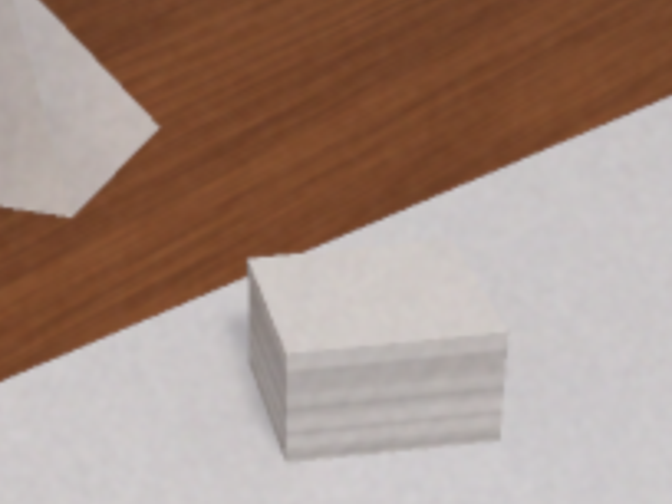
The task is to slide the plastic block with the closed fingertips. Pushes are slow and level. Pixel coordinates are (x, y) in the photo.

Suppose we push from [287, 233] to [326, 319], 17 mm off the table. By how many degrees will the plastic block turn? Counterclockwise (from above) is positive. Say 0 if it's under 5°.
22
